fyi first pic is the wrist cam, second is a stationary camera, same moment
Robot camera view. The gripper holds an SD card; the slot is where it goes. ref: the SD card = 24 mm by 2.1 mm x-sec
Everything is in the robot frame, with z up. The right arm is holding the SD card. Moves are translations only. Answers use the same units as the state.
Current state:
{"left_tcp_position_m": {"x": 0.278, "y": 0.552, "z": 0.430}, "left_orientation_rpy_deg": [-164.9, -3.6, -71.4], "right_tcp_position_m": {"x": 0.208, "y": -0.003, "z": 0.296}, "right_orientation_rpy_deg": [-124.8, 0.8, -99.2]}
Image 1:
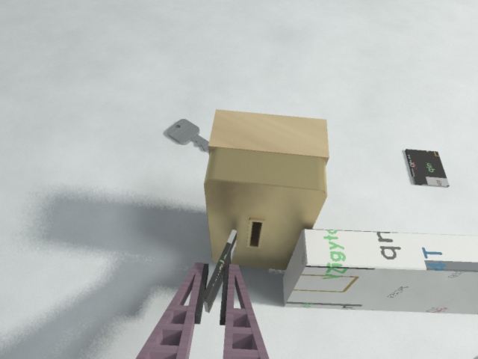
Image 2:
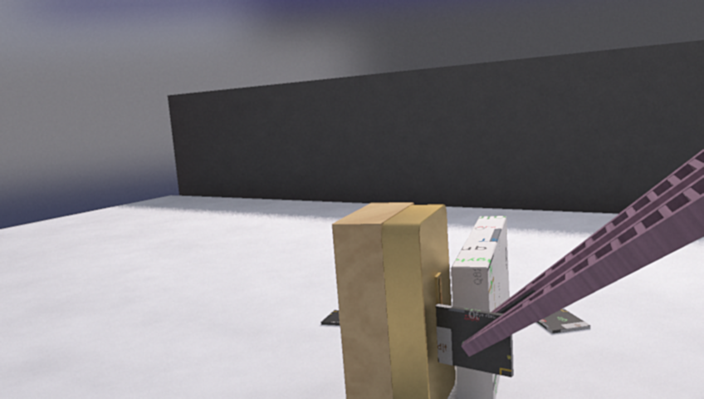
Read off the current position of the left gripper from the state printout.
{"x": 0.278, "y": 0.552, "z": 0.430}
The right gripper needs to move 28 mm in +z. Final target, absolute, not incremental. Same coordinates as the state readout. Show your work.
Now at {"x": 0.208, "y": -0.003, "z": 0.296}
Move by {"x": 0.000, "y": 0.000, "z": 0.028}
x: 0.208 + 0.000 = 0.208
y: -0.003 + 0.000 = -0.003
z: 0.296 + 0.028 = 0.324
=> {"x": 0.208, "y": -0.003, "z": 0.324}
